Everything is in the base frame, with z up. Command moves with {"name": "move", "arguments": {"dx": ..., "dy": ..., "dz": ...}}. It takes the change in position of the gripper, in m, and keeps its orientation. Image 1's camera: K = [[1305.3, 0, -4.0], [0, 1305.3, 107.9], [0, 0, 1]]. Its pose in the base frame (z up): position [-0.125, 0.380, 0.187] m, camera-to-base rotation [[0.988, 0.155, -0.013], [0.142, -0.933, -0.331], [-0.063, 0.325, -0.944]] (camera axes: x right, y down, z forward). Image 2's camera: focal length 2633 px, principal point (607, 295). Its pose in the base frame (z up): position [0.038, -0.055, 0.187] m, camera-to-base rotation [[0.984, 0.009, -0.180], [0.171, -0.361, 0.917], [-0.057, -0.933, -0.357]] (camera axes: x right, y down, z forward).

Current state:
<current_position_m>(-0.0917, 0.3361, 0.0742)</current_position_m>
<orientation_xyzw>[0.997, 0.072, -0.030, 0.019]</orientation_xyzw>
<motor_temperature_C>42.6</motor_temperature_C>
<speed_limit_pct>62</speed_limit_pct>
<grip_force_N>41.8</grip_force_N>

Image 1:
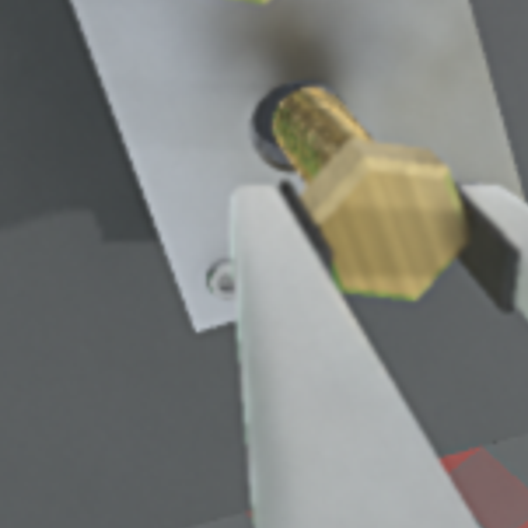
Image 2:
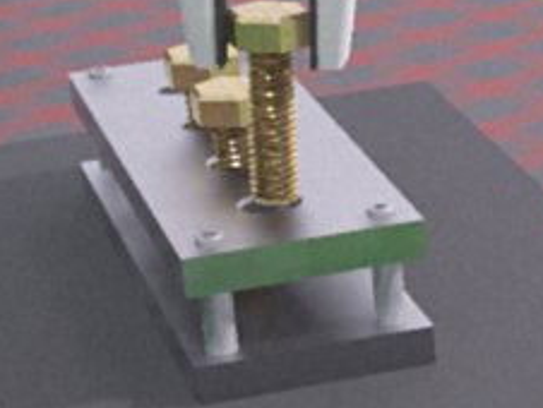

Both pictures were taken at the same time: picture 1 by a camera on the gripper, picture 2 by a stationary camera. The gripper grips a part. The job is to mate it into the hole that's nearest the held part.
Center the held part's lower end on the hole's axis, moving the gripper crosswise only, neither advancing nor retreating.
{"name": "move", "arguments": {"dx": -0.0007, "dy": -0.0010, "dz": 0.0000}}
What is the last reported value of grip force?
41.8 N
